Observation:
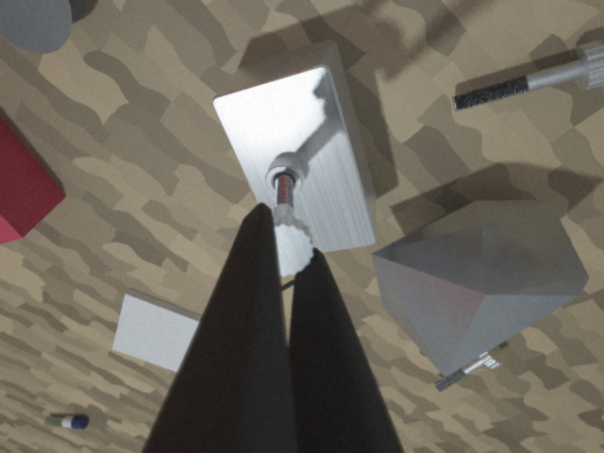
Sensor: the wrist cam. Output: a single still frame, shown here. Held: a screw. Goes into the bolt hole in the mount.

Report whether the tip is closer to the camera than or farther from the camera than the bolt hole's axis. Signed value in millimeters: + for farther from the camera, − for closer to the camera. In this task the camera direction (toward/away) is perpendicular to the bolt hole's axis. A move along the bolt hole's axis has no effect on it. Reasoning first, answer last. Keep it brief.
Tip at (284, 183), bolt hole at (283, 182)
Gap along the axis ≈ 0.8 mm
Pushed straight in, it lands at (284, 181)
Its miss has a component of 1.0 px closer to the camera
Scale that way ≈ 2.49 px/mm
Offset = 1.0 / 2.49 = 0.4 mm
=> -0.4
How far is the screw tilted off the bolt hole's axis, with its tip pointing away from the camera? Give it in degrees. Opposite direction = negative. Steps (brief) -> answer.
If it were straight, the screw would be seen about 33° from end-on
It's seen about 21° from end-on
Its back end leans 33 - 21 = 12° closer to the camera, so its tip points farther from the camera
=> 12
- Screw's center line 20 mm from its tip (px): (283, 207)
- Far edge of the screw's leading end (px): (281, 190)
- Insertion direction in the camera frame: [0.14, -0.60, 0.79]
